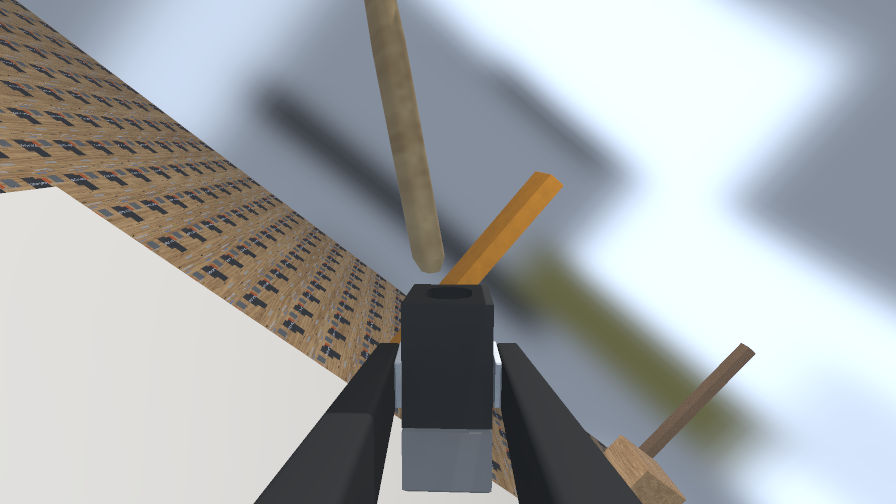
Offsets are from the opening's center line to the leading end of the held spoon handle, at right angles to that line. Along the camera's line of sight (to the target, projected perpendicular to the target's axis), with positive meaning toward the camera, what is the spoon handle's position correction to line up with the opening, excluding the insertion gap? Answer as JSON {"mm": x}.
{"mm": -12.5}
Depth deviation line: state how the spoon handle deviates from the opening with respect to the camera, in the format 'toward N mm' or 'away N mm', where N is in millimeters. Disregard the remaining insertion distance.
toward 12.5 mm
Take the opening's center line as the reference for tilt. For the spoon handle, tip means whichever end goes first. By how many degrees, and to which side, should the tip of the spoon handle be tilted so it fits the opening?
10° to the left
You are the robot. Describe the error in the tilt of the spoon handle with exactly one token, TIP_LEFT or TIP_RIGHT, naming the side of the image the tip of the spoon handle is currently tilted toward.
TIP_RIGHT
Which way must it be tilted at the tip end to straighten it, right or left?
left
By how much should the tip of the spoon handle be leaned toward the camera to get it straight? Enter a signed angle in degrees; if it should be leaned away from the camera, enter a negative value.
5°
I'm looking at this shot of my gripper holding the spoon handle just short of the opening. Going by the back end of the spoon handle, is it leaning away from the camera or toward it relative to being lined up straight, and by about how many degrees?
Toward the camera, 5°
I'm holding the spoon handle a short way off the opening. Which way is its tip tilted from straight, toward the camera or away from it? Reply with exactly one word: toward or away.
away
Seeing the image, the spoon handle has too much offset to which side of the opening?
The left
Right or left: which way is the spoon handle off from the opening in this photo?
It's off to the left.
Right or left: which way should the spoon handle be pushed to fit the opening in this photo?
It should be pushed to the right.
